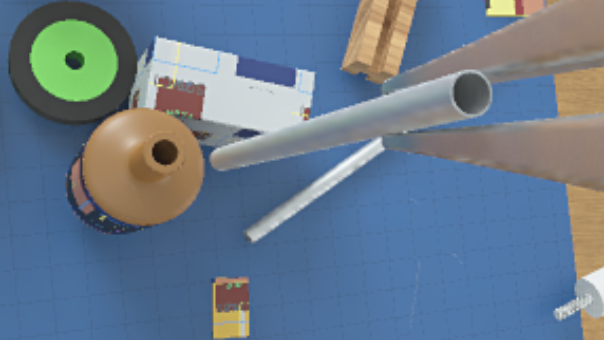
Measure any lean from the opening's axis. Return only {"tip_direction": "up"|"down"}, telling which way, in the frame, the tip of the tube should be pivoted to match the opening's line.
{"tip_direction": "down"}
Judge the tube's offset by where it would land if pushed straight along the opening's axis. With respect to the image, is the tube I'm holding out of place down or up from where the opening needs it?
down
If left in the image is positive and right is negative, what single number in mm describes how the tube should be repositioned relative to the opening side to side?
+16.3 mm
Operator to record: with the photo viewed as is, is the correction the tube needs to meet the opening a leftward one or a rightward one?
Leftward
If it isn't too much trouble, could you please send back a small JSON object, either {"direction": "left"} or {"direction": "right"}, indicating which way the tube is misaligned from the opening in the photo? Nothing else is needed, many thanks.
{"direction": "right"}
